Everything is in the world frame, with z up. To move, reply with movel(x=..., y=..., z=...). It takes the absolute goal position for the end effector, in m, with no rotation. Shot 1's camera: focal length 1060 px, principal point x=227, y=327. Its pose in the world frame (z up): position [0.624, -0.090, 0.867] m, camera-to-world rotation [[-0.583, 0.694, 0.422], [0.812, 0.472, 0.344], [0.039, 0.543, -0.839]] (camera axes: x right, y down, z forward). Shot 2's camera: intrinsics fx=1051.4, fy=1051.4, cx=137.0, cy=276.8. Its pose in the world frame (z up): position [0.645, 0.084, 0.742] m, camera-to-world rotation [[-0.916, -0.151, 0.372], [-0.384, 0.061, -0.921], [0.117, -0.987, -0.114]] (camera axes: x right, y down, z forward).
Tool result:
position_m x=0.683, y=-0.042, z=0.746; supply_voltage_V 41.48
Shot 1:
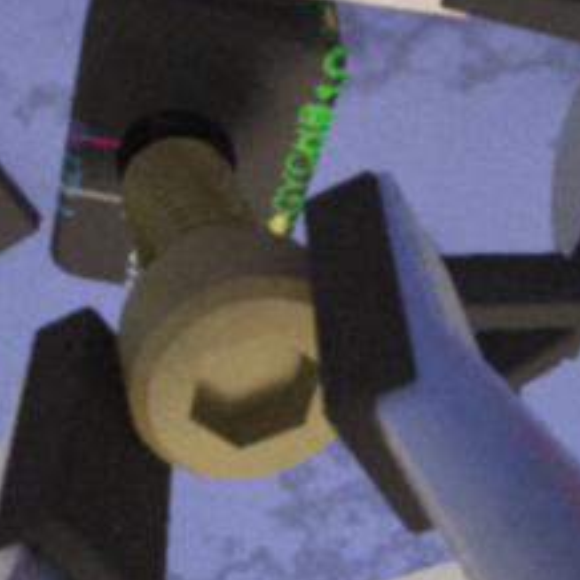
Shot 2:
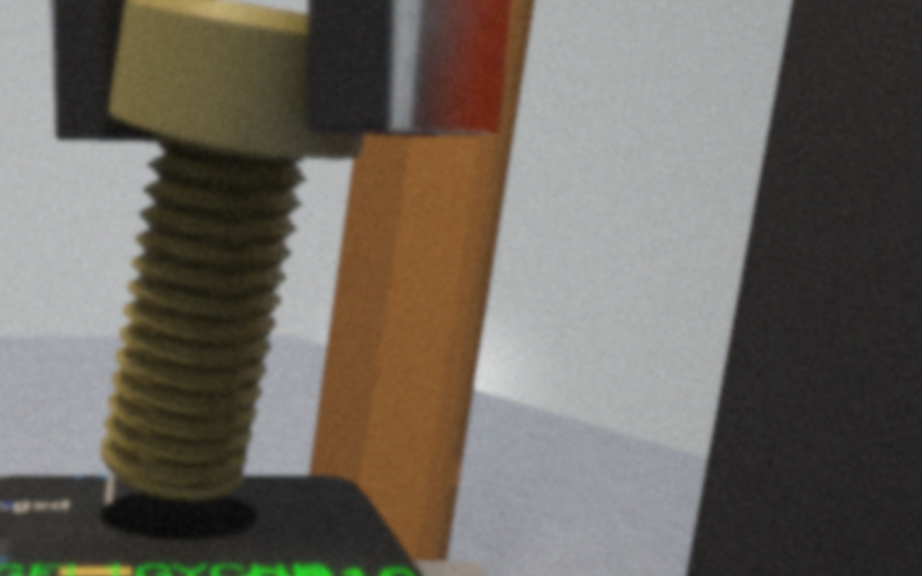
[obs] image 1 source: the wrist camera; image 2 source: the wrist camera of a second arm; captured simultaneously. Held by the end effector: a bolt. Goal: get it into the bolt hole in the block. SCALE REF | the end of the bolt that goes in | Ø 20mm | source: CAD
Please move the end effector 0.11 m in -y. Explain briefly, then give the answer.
Now at x=0.683, y=-0.042, z=0.746
Move by x=0.000, y=-0.110, z=0.000
x: 0.683 + 0.000 = 0.683
y: -0.042 - 0.110 = -0.152
z: 0.746 + 0.000 = 0.746
So: movel(x=0.683, y=-0.152, z=0.746)
